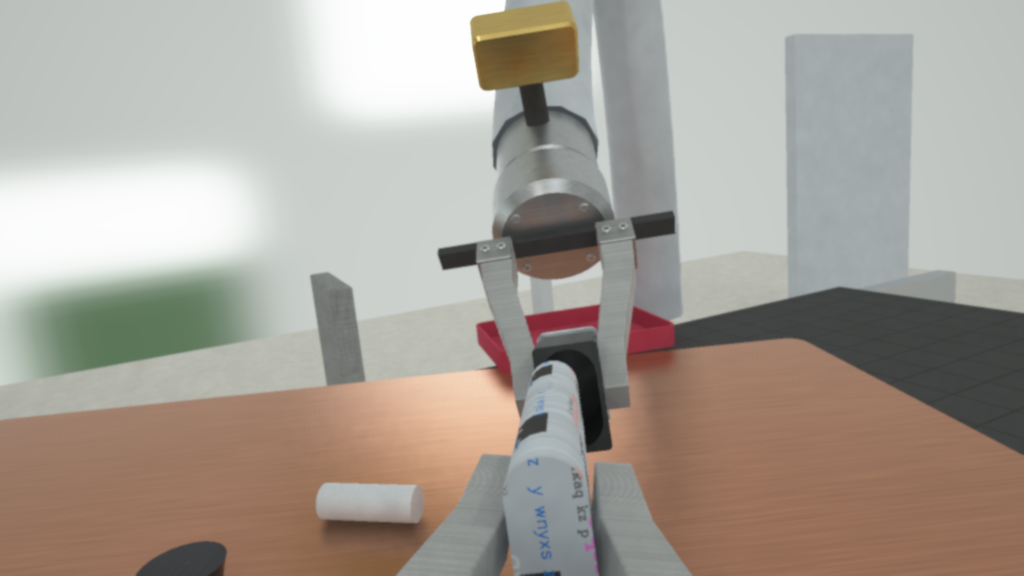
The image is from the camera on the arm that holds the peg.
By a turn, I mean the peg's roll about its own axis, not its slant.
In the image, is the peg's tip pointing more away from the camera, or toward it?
away
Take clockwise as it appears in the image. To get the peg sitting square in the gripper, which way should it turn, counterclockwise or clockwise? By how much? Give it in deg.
clockwise, 11°
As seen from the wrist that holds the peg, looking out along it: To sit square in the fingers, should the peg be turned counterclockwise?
no
